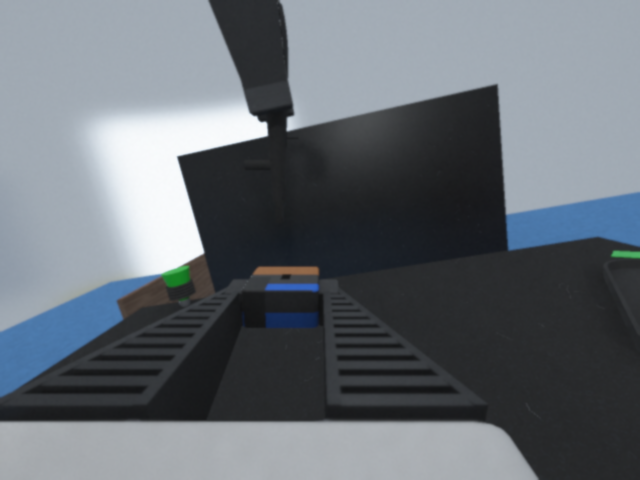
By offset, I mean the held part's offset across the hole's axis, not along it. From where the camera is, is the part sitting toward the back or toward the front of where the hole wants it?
back
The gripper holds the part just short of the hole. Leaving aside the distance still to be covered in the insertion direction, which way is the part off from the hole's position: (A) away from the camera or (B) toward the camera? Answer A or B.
A
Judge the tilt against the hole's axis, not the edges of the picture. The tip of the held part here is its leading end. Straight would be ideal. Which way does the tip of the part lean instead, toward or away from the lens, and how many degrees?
Away from the lens, 7°
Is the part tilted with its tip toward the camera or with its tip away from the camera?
It's tilted 7° with its tip away from the camera.
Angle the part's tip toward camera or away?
toward
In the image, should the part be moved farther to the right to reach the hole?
Yes
